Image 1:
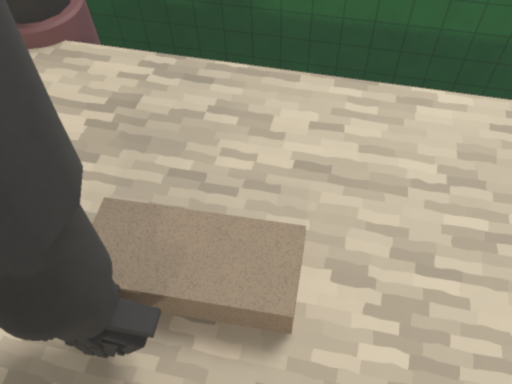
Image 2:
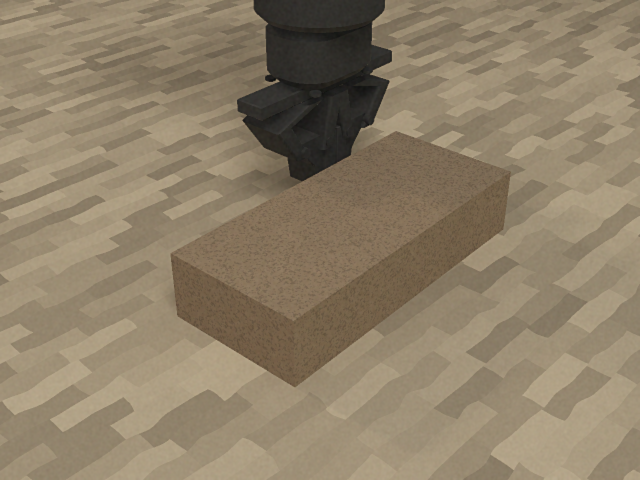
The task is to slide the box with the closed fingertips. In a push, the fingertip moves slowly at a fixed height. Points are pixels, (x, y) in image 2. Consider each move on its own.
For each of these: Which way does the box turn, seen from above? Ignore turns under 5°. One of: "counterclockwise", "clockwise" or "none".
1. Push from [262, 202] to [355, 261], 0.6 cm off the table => none
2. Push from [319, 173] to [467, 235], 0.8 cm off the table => clockwise
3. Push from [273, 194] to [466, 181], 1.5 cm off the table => clockwise
